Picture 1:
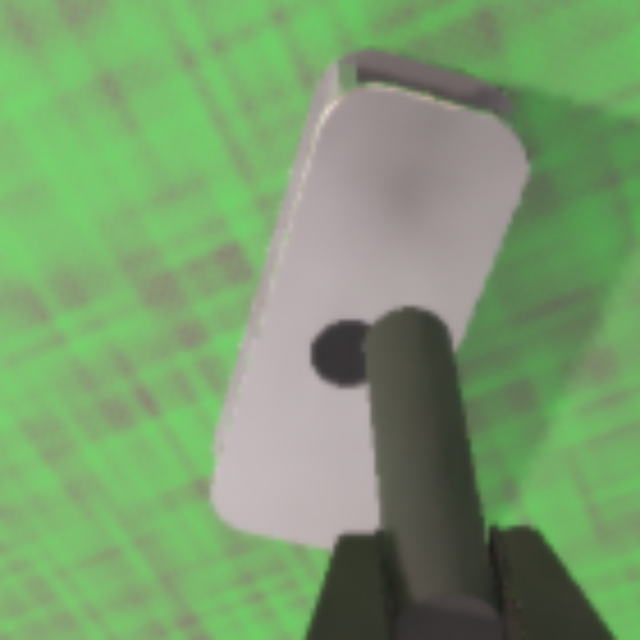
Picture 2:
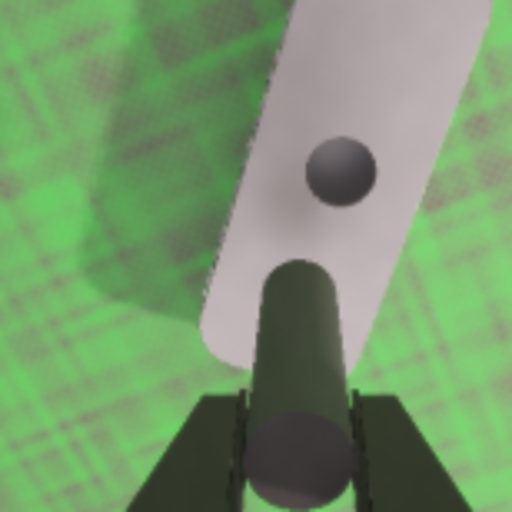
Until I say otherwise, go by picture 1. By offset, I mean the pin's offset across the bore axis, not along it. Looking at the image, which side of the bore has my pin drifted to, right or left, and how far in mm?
Right, 9.5 mm

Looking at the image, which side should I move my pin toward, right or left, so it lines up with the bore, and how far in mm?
Left, 9.5 mm

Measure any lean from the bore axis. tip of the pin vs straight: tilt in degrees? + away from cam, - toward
-3°

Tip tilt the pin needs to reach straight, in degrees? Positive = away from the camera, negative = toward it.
+3°

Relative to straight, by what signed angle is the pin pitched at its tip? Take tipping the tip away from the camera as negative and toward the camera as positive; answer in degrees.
+3°

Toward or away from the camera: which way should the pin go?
Away from the camera

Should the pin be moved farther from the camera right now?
Yes
